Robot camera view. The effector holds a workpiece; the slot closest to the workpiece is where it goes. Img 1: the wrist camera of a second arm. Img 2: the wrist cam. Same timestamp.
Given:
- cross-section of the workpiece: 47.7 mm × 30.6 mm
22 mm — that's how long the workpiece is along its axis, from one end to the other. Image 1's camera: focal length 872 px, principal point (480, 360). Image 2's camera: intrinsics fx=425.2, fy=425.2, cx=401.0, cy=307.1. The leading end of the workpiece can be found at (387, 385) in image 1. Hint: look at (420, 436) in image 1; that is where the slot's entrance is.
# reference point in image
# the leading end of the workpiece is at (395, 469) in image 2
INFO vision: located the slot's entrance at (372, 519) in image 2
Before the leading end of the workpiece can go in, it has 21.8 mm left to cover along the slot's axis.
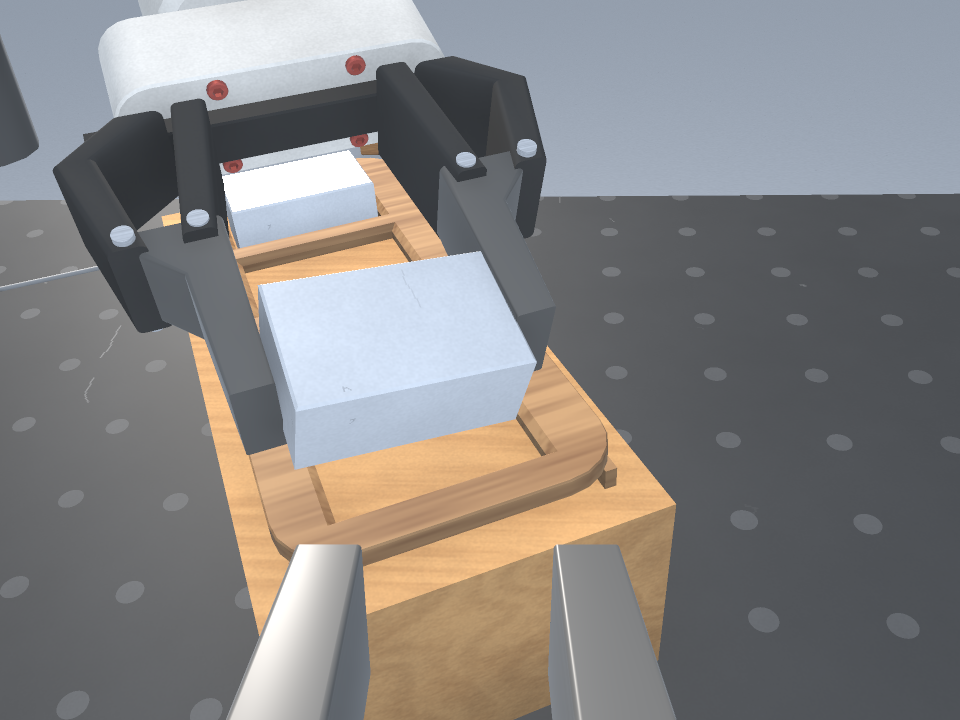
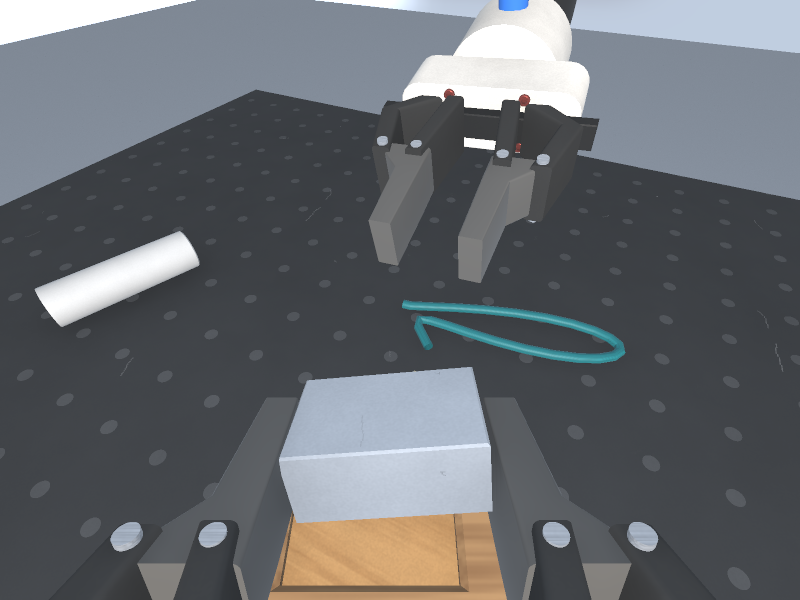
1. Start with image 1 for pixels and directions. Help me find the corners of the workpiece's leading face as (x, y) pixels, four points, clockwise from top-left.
(263, 352), (464, 316), (511, 419), (296, 468)
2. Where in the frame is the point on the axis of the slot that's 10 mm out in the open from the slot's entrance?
(415, 403)
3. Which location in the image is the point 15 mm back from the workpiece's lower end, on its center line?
(394, 342)
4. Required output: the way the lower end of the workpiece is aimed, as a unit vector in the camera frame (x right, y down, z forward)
[-0.17, 0.60, 0.78]
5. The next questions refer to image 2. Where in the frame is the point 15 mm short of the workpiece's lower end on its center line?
(388, 427)
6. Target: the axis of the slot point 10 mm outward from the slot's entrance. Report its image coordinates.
(370, 507)
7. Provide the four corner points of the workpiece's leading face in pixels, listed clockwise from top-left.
(322, 437), (473, 426), (489, 511), (300, 522)
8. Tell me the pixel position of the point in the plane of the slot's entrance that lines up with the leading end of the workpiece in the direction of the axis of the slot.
(396, 500)
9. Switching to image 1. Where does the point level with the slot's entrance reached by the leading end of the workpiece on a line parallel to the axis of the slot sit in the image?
(398, 459)
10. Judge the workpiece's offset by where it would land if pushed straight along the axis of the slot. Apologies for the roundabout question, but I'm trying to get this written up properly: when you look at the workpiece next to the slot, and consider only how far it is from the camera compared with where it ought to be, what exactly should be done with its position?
Move it farther from the camera
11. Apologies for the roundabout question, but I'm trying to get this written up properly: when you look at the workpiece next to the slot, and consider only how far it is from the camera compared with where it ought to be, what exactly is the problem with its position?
It's too close to the camera
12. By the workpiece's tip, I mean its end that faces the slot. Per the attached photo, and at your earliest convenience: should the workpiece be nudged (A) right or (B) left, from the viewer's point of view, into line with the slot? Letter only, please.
A
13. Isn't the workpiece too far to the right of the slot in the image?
No
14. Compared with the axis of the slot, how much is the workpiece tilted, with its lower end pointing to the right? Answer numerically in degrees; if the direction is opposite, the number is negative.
-10
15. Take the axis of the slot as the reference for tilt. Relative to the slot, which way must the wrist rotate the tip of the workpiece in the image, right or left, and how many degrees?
Right, 10 degrees
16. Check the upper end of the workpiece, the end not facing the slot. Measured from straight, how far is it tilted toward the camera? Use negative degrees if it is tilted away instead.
17°
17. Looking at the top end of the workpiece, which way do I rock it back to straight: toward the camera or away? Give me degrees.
Away from the camera, 17°
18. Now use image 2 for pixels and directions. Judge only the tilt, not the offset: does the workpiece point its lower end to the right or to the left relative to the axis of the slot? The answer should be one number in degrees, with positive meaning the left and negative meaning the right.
-4
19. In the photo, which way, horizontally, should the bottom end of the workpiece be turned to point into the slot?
Left
